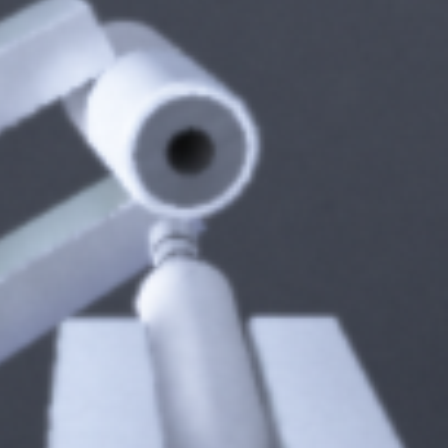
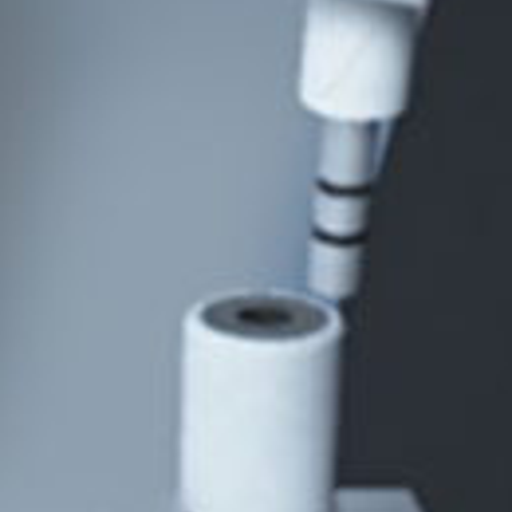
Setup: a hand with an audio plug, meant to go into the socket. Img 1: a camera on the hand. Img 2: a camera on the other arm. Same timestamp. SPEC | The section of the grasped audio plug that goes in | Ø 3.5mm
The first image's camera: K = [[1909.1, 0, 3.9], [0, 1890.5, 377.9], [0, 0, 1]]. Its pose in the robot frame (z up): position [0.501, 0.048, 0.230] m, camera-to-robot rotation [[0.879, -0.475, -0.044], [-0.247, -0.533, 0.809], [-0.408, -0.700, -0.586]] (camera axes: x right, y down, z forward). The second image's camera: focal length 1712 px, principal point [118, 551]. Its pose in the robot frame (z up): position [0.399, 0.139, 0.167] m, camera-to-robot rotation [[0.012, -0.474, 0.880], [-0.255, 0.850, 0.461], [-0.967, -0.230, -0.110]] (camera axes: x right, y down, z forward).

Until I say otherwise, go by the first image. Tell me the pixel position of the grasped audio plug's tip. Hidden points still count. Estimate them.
[171, 234]

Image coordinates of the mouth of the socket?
[190, 151]

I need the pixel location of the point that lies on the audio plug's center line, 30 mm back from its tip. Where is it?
[204, 399]

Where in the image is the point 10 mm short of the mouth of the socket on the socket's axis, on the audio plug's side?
[220, 181]

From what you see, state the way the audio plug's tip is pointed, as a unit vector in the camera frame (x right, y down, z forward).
[0.01, -0.43, 0.90]

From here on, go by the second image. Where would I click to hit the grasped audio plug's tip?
[332, 290]

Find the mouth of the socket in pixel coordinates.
[264, 317]

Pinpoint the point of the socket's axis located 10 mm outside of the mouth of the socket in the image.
[271, 180]

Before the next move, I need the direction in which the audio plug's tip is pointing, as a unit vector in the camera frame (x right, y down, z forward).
[-0.02, 0.79, 0.62]

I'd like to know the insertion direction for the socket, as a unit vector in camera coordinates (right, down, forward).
[0.00, 0.88, 0.47]

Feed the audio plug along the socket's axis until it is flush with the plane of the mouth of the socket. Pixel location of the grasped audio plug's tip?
[329, 341]

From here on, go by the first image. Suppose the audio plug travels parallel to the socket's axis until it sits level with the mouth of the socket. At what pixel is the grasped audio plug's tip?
[161, 222]

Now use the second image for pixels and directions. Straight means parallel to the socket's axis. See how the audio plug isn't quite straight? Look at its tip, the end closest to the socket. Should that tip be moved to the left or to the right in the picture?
Right

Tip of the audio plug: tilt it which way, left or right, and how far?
2° to the right

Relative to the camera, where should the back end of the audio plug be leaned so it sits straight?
Away from the camera

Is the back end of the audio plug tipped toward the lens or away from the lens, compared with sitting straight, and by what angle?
Toward the lens, 10°

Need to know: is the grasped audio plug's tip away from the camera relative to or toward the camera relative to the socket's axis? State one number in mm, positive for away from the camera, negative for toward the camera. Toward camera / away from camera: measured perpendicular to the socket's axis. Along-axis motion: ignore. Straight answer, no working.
-4.2

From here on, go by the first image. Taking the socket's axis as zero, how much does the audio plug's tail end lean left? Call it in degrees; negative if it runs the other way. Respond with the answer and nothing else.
8
